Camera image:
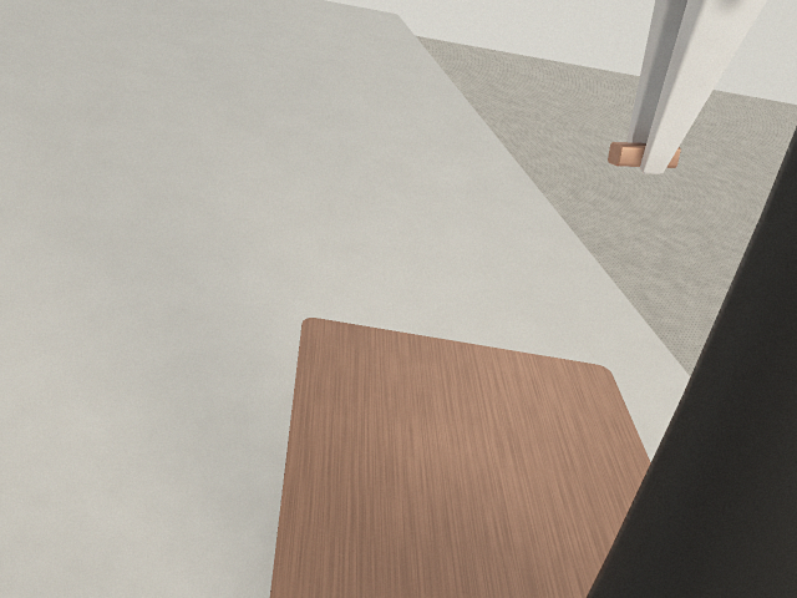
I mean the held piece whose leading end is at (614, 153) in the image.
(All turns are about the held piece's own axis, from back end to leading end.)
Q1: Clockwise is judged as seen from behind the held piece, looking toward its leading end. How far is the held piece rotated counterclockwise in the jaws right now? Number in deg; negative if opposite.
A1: -14
